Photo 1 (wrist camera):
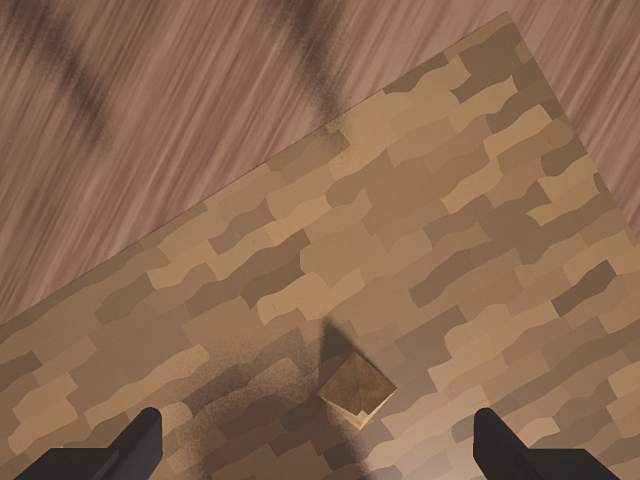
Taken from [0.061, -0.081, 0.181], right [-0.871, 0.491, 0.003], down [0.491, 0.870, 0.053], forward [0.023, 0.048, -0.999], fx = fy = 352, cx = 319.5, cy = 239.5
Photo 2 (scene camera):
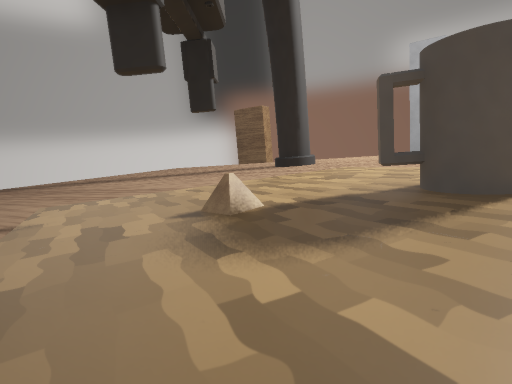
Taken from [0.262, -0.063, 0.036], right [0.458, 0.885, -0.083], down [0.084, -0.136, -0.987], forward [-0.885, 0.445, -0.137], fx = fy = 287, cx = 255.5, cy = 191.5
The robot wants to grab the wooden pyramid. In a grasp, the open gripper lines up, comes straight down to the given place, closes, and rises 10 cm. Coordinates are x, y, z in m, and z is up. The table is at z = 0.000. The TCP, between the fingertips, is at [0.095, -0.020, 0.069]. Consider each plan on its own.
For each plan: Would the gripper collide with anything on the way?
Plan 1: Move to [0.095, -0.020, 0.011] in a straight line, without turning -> No
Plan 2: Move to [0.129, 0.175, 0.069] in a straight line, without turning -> Yes
